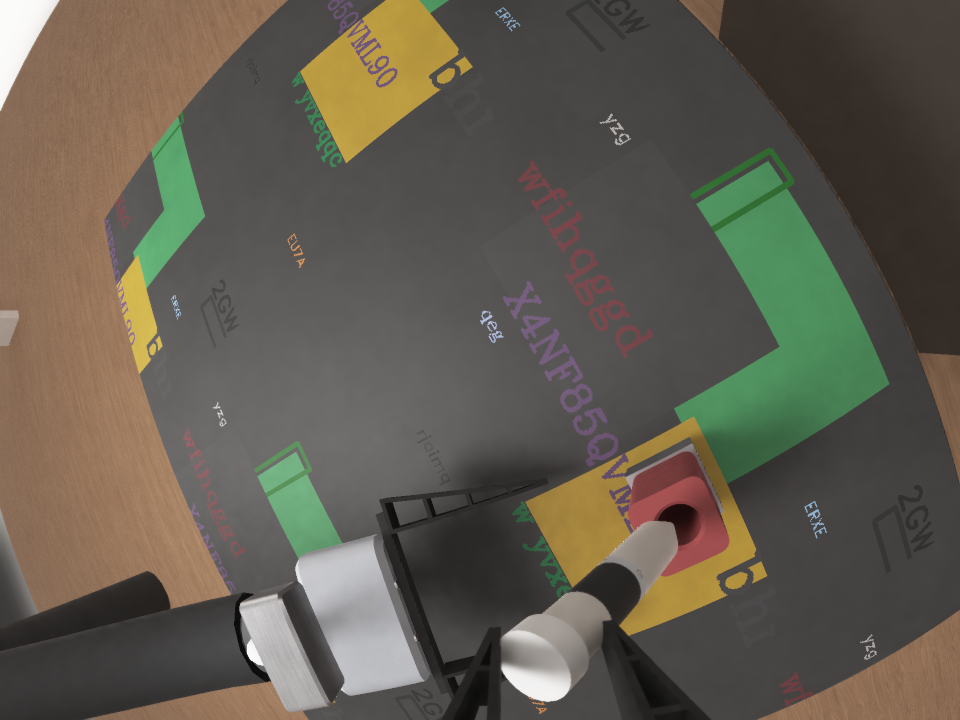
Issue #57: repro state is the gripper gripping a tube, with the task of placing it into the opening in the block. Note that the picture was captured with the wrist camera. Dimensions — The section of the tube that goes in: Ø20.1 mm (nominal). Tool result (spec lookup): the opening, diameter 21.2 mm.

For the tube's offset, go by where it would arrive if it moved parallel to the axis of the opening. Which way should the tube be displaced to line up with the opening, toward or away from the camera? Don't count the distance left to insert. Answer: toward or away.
away

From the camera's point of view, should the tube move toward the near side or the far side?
Toward the far side.

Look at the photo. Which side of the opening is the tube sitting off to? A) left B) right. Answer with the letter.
A

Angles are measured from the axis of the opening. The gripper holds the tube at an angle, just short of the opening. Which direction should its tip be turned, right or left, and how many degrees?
Left, 20 degrees

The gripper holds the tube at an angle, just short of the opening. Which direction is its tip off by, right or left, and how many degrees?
Right, 20 degrees
